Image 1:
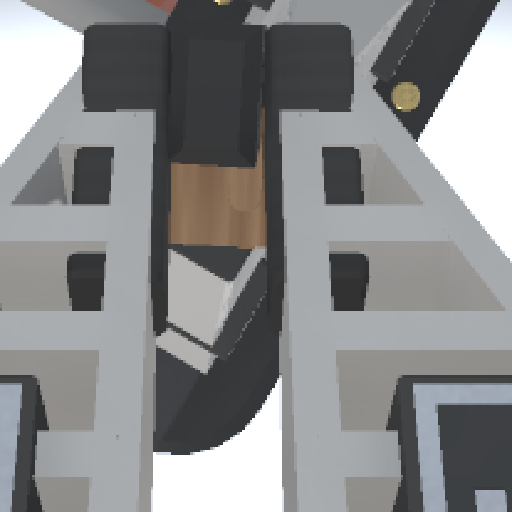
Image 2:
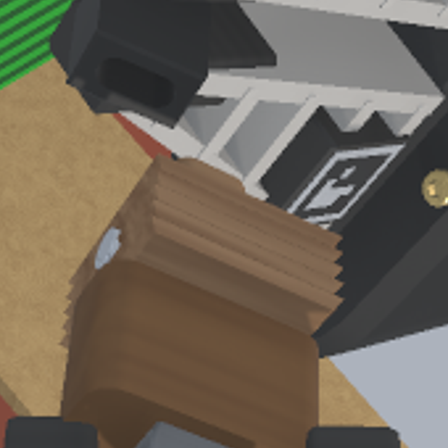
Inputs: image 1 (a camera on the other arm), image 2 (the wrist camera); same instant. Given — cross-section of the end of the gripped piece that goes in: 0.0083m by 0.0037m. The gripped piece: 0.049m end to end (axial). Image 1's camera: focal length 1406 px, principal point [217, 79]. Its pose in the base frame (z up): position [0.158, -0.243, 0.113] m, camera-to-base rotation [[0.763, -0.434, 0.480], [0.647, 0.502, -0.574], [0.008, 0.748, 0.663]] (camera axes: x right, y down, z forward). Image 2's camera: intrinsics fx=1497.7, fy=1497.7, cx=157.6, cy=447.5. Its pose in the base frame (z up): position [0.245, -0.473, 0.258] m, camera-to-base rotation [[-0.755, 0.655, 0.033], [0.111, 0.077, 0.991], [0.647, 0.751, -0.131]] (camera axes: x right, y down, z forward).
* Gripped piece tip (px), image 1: [245, 173]
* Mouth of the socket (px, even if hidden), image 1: [225, 84]
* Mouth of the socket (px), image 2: [136, 83]
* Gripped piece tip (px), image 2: [207, 179]
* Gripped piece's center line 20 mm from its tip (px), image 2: [197, 321]
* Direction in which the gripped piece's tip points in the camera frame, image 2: [0.07, -0.78, 0.63]
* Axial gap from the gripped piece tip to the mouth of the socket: 6.8 mm
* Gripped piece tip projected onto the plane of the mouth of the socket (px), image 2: [209, 135]
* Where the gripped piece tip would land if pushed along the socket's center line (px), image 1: [243, 180]

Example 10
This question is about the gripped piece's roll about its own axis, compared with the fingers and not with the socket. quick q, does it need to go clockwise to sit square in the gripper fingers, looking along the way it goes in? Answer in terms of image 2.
no

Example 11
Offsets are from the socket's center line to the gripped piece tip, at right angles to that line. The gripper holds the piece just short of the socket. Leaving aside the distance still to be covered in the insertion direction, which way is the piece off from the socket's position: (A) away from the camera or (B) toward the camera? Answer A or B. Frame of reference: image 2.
A

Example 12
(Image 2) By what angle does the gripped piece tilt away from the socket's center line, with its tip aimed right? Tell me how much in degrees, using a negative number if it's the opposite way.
1
